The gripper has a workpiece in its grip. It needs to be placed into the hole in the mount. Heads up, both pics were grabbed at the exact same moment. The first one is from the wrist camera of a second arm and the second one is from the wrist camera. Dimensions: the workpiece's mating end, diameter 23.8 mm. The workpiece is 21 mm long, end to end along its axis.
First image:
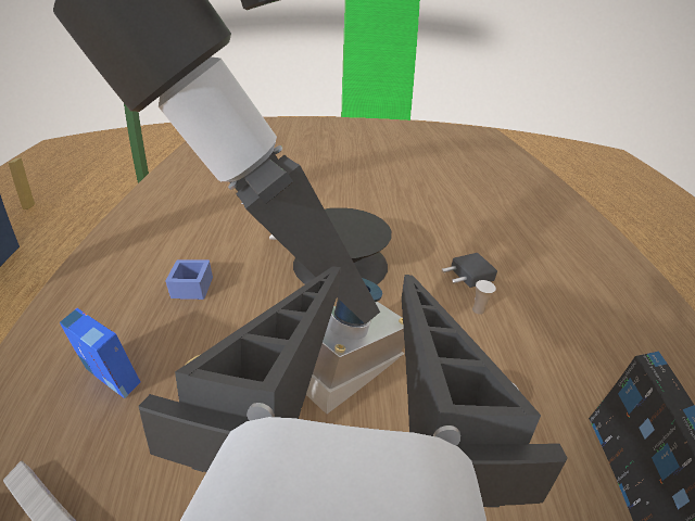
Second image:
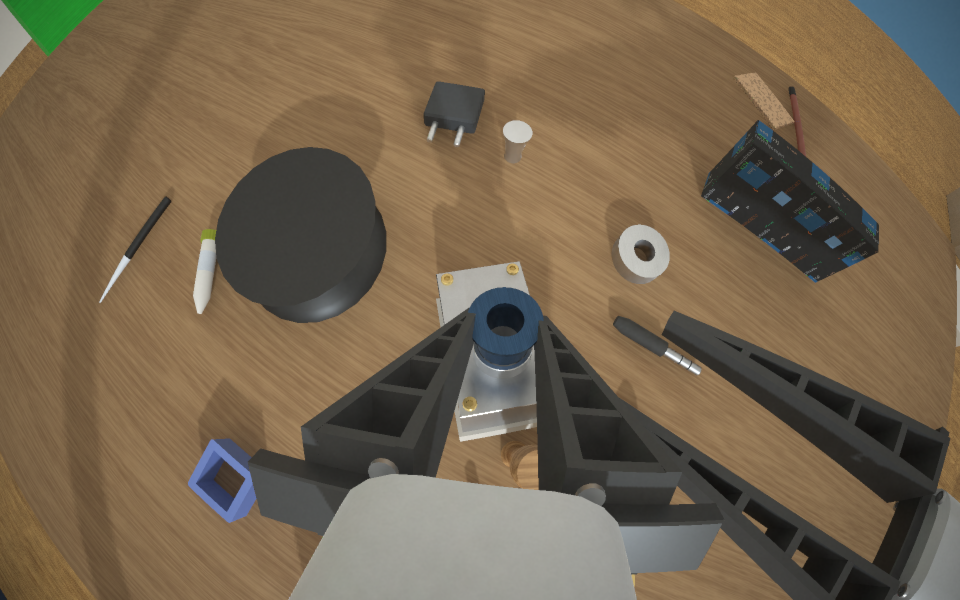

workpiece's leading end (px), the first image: [351, 314]
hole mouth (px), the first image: [351, 315]
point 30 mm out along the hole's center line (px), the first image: [362, 277]
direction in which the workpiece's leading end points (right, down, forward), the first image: [-0.23, 0.89, 0.38]
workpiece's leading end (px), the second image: [503, 341]
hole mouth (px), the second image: [503, 342]
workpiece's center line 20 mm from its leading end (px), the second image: [505, 320]
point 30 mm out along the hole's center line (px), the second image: [506, 309]
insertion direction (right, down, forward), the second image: [0.00, 0.52, 0.85]
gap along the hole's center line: 0.0011 m
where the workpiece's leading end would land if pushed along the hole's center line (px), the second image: [502, 342]
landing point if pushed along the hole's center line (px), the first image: [351, 315]
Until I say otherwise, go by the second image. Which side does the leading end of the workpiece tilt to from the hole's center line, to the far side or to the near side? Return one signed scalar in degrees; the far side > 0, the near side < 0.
0
